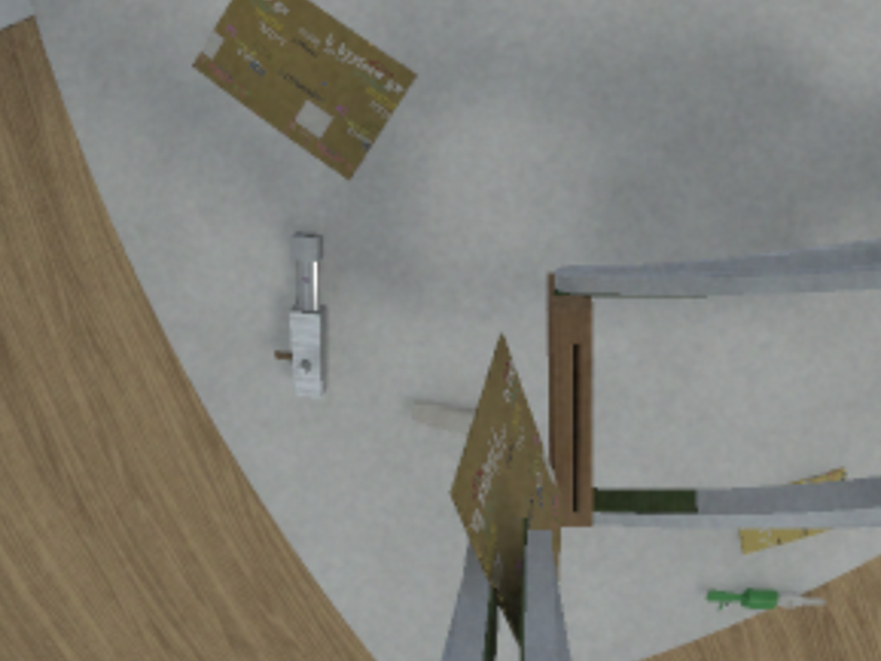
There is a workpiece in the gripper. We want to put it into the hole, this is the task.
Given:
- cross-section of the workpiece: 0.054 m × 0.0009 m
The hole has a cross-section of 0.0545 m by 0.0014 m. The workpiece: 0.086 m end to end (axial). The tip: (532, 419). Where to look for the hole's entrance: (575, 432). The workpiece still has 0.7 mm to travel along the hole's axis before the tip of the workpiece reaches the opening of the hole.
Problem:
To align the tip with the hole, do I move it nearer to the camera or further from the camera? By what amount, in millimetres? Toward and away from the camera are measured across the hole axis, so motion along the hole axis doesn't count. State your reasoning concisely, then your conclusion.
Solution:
Tip at (532, 419), hole at (575, 432)
Gap along the axis ≈ 0.7 mm
Pushed straight in, it lands at (532, 417)
Its miss has a component of 16.2 px nearer to the camera
Scale that way ≈ 3.11 px/mm
Offset = 16.2 / 3.11 = 5.2 mm
Answer: Further, 5.2 mm
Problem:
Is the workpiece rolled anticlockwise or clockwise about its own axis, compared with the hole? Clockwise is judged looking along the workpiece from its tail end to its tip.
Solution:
Anticlockwise
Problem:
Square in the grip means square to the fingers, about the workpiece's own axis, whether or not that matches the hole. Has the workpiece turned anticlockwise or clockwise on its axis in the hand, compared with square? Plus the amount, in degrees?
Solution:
Anticlockwise, 17 degrees
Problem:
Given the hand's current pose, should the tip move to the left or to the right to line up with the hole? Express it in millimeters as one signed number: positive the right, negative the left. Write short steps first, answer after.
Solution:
Tip at (532, 419), hole at (575, 432)
Gap along the axis ≈ 0.7 mm
Pushed straight in, it lands at (532, 417)
Its miss has a component of 42.9 px to the left
Scale that way ≈ 3.65 px/mm
Offset = 42.9 / 3.65 = 11.8 mm
Answer: 11.8
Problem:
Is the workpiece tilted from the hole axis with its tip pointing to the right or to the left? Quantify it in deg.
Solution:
Right, 3 degrees
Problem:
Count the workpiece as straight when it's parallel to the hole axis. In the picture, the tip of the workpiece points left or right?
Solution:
right
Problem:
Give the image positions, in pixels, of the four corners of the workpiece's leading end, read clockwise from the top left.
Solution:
(501, 337), (504, 337), (561, 493), (558, 493)
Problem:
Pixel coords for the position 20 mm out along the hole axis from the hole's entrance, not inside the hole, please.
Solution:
(578, 466)
